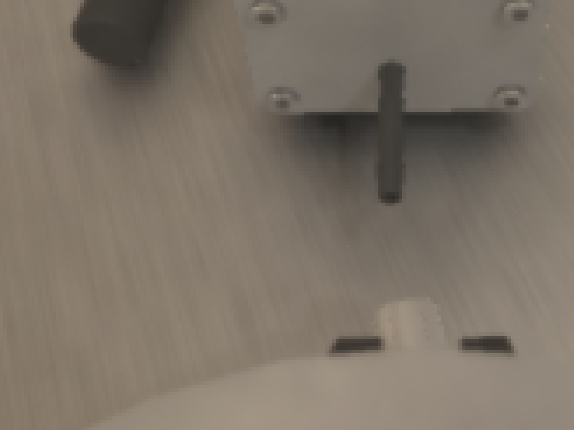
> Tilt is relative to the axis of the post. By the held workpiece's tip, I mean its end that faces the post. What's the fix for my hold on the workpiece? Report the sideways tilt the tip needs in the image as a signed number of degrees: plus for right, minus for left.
10.4°

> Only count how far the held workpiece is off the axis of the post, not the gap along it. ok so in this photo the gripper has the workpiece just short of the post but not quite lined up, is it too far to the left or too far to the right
too far to the right

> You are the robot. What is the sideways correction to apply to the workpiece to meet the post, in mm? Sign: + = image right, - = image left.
-3 mm
